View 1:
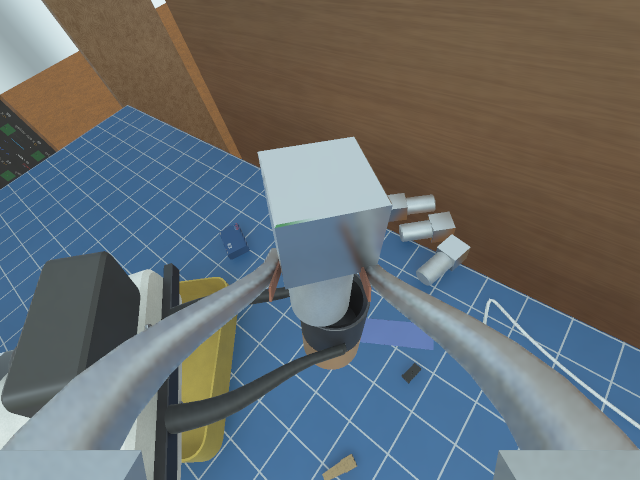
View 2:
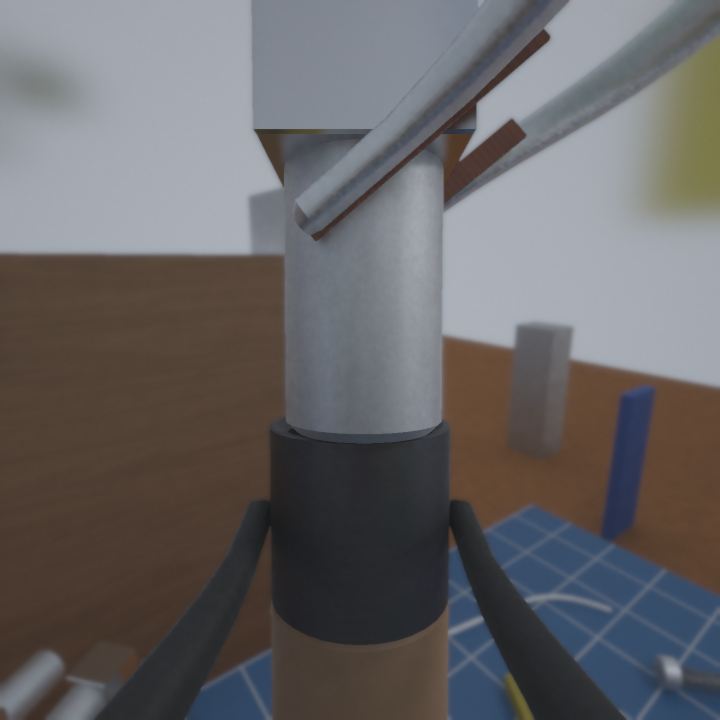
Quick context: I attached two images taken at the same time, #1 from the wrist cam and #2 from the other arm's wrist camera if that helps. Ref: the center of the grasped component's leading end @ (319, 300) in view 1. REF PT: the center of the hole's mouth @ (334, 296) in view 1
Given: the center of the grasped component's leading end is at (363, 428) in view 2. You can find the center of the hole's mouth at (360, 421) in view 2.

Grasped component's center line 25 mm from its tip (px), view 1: (319, 273)
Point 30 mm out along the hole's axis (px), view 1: (336, 262)
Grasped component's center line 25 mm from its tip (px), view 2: (363, 292)
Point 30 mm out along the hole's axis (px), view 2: (360, 271)
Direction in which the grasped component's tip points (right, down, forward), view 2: [0.00, 1.00, 0.04]
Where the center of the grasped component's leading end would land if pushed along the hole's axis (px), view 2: (363, 428)
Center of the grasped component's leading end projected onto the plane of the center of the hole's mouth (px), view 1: (319, 300)
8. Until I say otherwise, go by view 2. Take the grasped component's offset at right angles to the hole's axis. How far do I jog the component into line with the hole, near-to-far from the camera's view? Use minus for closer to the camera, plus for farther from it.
+7.4 mm
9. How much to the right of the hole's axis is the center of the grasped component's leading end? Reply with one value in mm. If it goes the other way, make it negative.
0.7
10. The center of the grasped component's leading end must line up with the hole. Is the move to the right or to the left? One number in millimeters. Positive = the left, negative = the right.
0.7
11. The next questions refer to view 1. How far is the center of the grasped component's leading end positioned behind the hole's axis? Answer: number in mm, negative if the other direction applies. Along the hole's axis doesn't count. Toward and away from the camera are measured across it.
-2.9
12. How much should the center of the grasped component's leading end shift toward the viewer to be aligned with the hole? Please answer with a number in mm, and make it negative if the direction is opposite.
-2.9
